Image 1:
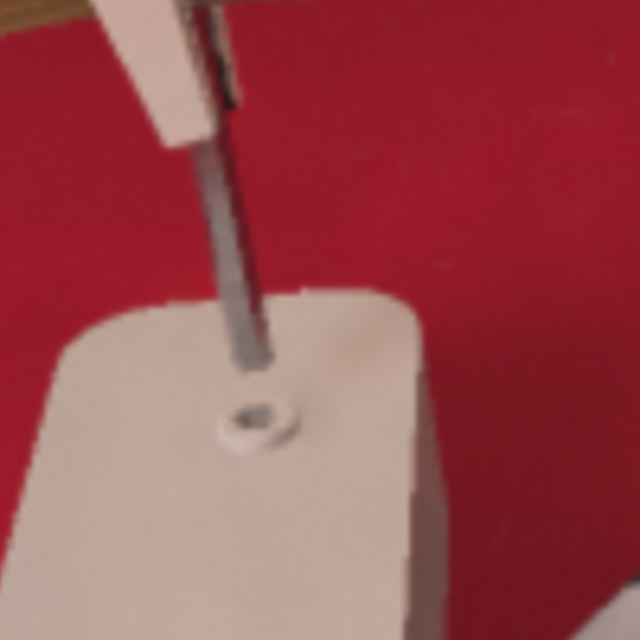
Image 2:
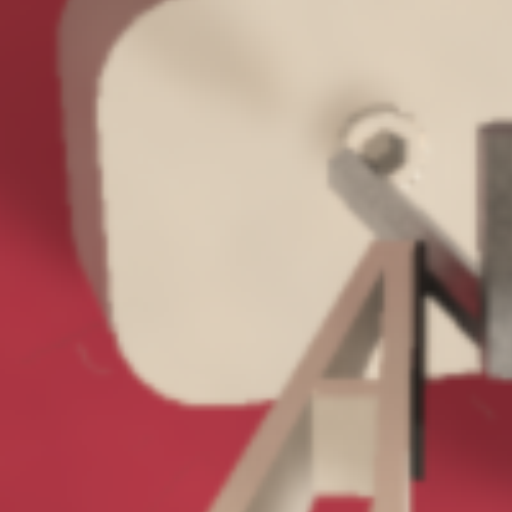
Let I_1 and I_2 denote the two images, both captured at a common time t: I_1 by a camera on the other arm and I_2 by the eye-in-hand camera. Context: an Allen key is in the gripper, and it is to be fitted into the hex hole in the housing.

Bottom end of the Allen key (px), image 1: [254, 363]
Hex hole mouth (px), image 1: [256, 417]
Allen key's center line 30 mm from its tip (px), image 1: [210, 149]
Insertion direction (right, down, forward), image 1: [0.06, 0.84, 0.55]
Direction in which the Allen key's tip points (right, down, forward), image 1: [0.06, 0.84, 0.55]
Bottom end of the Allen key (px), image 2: [346, 170]
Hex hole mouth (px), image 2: [384, 153]
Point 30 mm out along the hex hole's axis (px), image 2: [473, 238]
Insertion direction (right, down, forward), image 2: [-0.28, -0.28, 0.92]
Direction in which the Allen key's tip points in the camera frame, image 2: [-0.28, -0.28, 0.92]
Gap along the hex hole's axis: 4 mm
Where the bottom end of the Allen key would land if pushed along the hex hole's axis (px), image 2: [336, 159]
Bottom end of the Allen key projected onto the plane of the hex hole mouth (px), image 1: [259, 391]
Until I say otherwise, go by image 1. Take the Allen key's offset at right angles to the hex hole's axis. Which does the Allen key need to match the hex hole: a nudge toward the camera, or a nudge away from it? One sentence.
It needs a nudge toward the camera.
